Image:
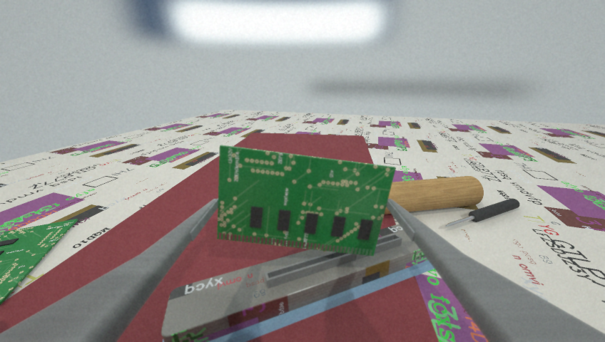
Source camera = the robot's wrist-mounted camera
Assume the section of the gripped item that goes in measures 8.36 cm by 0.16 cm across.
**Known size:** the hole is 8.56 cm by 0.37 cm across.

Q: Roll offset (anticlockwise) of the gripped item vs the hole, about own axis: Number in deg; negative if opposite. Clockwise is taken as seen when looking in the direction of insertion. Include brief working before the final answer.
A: Across its leading end, its midline runs from (221,238) to (369,255)
Matched to the hole, that would run from (216,256) to (358,239)
So it's rolled about 21° clockwise
Answer: -21
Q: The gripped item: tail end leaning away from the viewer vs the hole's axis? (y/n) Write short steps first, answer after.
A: Leading end at (296,247)
30 mm back along its center line: (303,195)
If it were straight, that would be at (293,196)
The difference has a component of 1.9 px away from the viewer
At about 0.9 px/mm, that's 1.9 / 0.9 = 2.1 mm
Its tail end leans asin(2.1 / 30) = 4° that way, so its leading end points toward the viewer
Answer: yes
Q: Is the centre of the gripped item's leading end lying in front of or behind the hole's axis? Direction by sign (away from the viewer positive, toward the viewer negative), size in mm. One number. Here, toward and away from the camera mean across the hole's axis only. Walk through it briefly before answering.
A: Leading end at (296,247), hole at (339,253)
Gap along the axis ≈ 13.3 mm
Pushed straight in, it lands at (297,266)
Its miss has a component of 13.3 px toward the viewer
Scale that way ≈ 1.24 px/mm
Offset = 13.3 / 1.24 = 10.7 mm
Answer: -10.7
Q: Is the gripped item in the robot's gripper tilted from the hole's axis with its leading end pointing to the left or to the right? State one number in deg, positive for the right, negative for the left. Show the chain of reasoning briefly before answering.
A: Leading end at (296,247)
30 mm back along its center line: (303,195)
If it were straight, that would be at (293,196)
The difference has a component of 10.0 px to the right
At about 2.02 px/mm, that's 10.0 / 2.02 = 5.0 mm
Its tail end leans asin(5.0 / 30) = 10° that way, so its leading end points to the left
Answer: -10
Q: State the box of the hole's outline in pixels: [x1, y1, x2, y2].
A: [267, 234, 399, 278]
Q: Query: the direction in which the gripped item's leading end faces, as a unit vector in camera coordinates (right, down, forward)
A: [-0.13, 0.95, 0.27]
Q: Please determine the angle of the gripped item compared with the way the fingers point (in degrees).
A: 93°
